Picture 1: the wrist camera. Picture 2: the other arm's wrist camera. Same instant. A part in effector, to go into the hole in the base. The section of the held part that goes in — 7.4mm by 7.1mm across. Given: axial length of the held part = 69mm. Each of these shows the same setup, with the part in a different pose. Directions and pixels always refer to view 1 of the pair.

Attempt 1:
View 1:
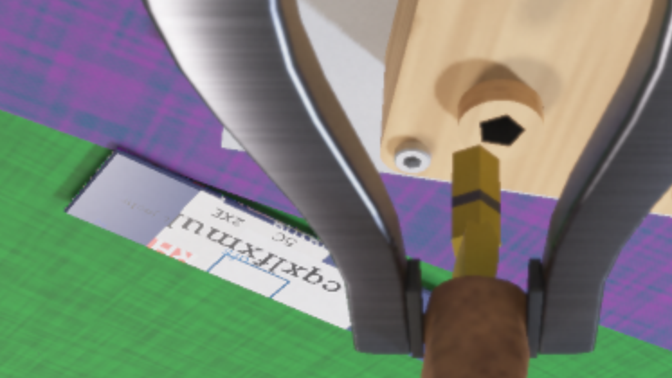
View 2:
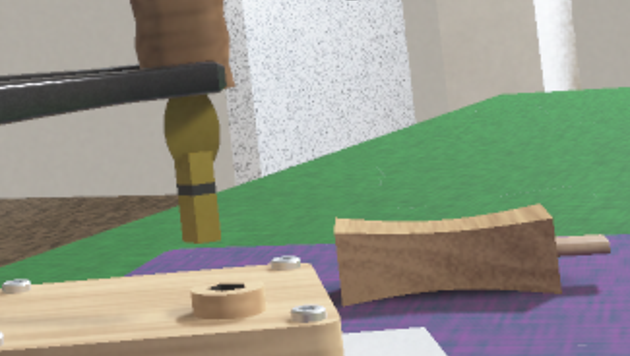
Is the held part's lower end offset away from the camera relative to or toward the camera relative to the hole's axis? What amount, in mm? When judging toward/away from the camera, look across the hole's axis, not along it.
4.6 mm toward
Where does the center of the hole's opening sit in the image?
(500, 131)
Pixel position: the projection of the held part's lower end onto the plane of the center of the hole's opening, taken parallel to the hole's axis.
(474, 111)
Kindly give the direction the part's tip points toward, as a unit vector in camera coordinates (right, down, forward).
[0.00, -0.84, 0.54]

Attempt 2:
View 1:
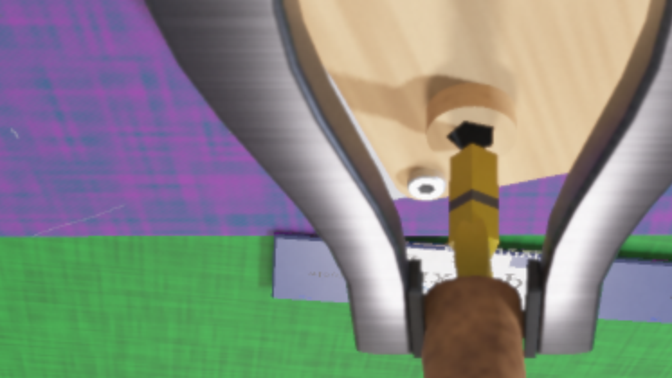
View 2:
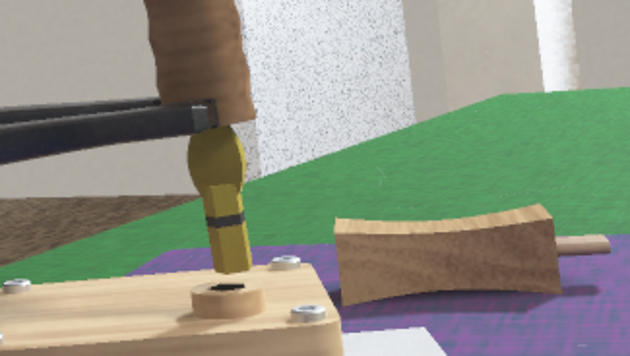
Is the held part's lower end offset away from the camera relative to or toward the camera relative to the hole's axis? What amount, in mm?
1.8 mm away
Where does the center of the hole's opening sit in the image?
(471, 136)
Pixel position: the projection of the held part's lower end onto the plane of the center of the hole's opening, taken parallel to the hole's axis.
(474, 144)
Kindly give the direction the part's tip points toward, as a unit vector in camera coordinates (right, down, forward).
[0.00, -0.84, 0.54]

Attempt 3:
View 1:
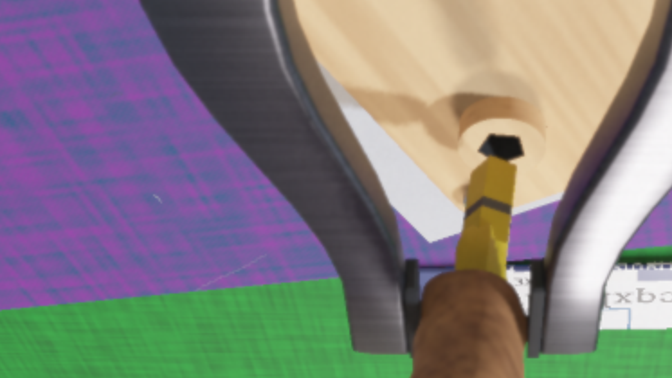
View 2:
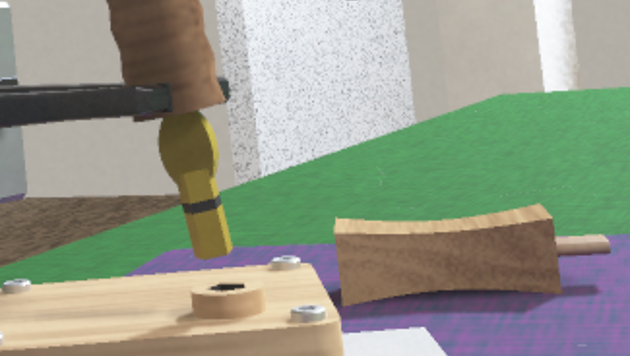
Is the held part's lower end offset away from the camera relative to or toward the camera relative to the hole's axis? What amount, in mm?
1.5 mm toward
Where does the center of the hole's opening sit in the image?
(502, 148)
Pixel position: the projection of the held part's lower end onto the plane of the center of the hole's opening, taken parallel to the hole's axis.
(497, 142)
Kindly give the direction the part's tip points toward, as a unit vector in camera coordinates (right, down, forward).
[0.11, -0.78, 0.62]

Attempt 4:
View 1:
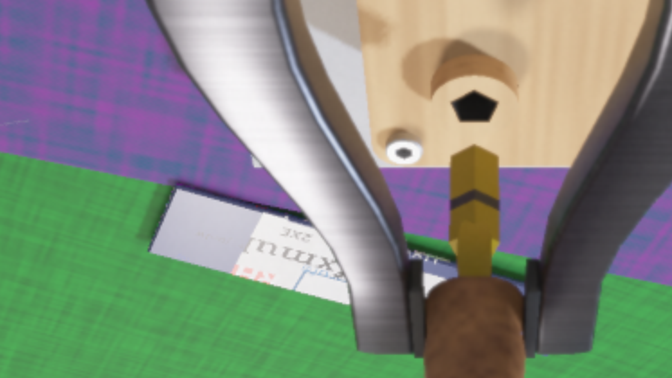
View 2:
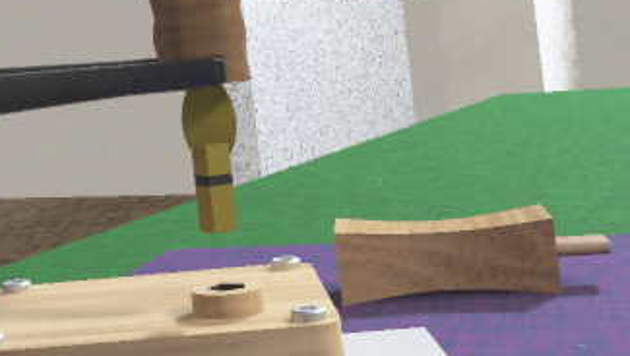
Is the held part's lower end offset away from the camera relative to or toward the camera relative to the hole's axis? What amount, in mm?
0.0 mm
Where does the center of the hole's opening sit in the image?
(474, 107)
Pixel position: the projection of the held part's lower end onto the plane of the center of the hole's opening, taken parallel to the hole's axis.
(474, 107)
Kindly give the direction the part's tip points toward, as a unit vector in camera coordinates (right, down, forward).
[0.00, -0.84, 0.54]

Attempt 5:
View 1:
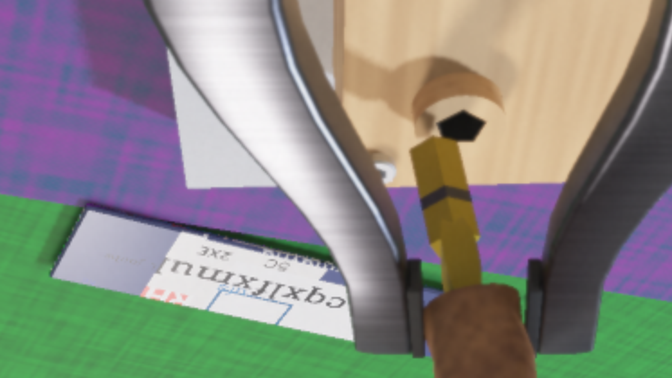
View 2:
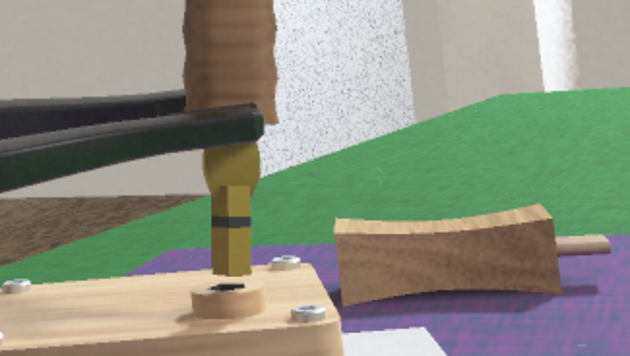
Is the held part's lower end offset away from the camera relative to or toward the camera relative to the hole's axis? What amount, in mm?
0.4 mm away
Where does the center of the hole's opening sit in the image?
(460, 127)
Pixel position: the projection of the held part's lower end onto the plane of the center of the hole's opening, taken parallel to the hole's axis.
(431, 133)
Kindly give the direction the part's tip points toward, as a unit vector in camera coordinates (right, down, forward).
[-0.20, -0.89, 0.42]

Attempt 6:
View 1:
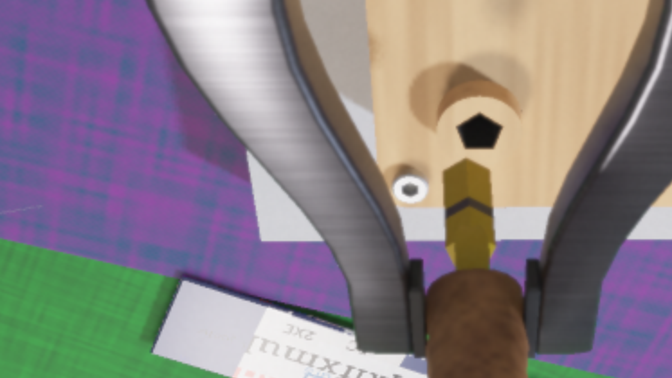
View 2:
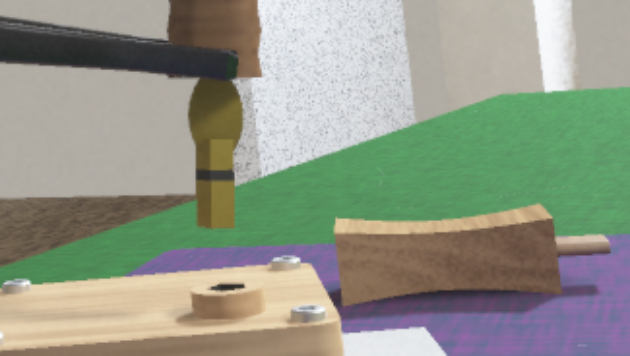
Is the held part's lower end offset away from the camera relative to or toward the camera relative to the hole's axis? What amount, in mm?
0.6 mm toward
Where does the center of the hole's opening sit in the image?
(479, 132)
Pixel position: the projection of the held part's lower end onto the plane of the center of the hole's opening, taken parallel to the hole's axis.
(466, 130)
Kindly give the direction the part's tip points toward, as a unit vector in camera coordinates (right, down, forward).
[-0.04, -0.77, 0.64]
